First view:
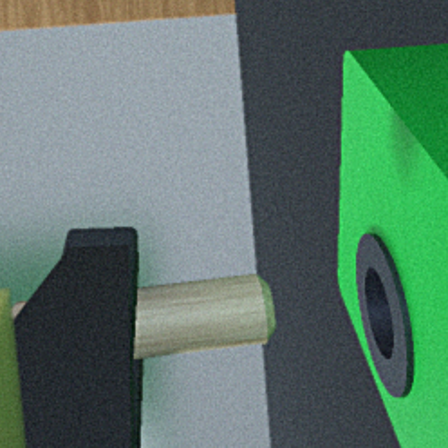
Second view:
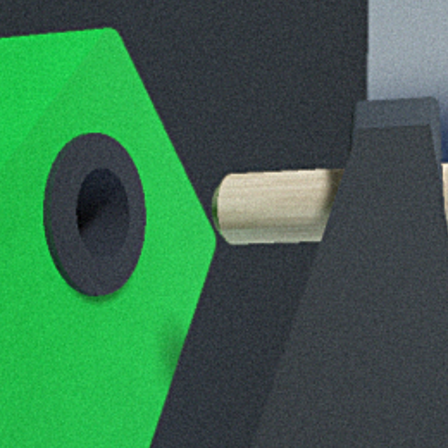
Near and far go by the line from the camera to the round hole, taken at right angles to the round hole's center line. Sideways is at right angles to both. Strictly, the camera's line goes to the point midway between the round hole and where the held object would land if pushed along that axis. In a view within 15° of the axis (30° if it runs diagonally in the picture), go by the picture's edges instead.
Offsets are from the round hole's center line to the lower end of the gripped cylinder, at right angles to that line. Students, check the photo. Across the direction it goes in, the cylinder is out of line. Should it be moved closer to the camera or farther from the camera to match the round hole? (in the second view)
Closer
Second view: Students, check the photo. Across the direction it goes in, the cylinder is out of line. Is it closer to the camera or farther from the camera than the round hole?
Farther
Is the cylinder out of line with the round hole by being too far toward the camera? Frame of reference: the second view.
No
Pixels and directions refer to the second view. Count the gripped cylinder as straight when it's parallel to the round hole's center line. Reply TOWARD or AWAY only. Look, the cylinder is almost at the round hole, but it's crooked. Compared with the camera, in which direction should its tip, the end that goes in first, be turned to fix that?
TOWARD
